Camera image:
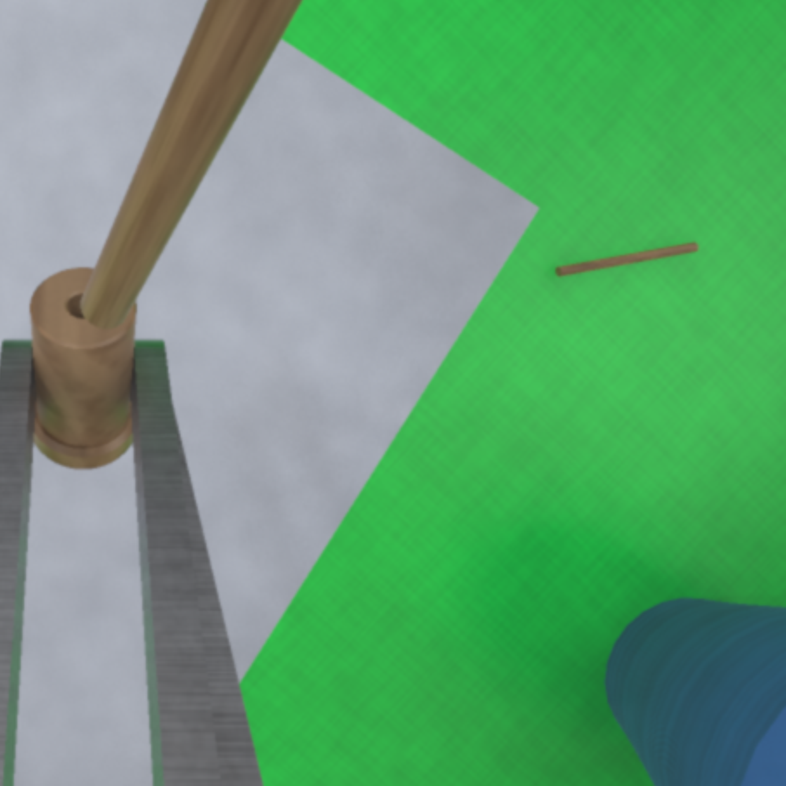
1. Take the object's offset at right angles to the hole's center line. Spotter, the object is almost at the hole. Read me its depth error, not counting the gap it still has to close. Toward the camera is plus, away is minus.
+26 mm
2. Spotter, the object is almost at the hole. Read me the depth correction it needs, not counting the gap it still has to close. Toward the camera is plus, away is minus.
-26 mm
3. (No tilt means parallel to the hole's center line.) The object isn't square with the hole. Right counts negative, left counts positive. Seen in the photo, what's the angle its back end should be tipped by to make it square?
11°
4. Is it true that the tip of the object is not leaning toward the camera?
Yes
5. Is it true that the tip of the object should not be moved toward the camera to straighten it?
No
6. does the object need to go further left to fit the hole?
yes
